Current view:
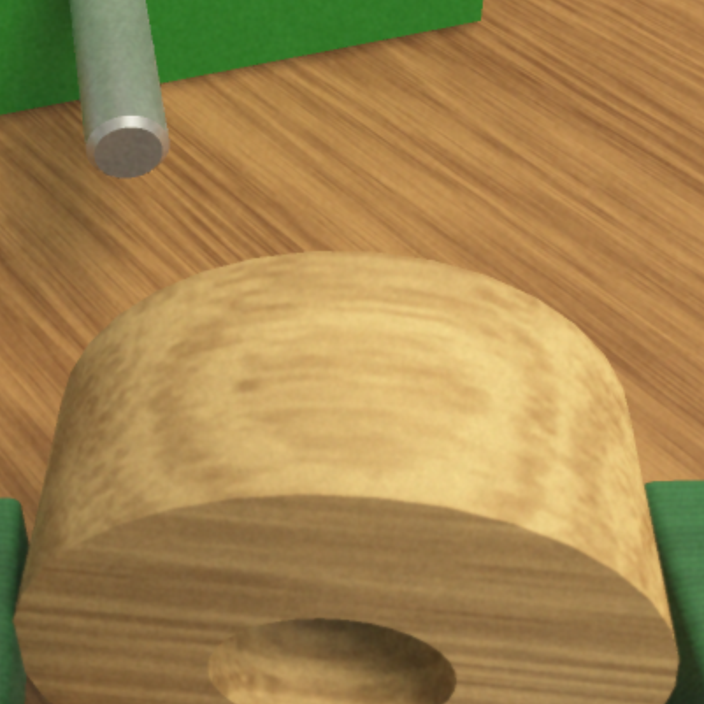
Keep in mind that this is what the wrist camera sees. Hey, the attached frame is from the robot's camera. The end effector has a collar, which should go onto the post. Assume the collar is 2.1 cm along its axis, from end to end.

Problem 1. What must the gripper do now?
Swing the collar's rear end 12° right and 8° away from the camera, pivoting on its leading end. Shift the collar 14.6 mm left. Then slide it straight on.
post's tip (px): [128, 153]
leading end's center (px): [333, 452]
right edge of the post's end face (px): [162, 146]
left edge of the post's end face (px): [94, 160]
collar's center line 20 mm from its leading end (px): [330, 661]
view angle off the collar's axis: 53°
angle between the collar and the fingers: 8°
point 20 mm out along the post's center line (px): [147, 289]
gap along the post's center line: 44.6 mm
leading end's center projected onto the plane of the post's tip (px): [252, 107]
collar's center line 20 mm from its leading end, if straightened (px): [385, 671]
